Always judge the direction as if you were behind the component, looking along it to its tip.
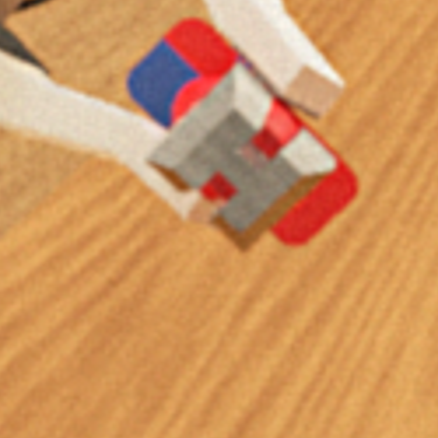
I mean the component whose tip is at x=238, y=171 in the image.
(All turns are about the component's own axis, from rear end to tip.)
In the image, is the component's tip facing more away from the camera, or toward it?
Toward
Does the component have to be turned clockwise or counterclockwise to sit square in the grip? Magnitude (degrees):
Clockwise, 7°
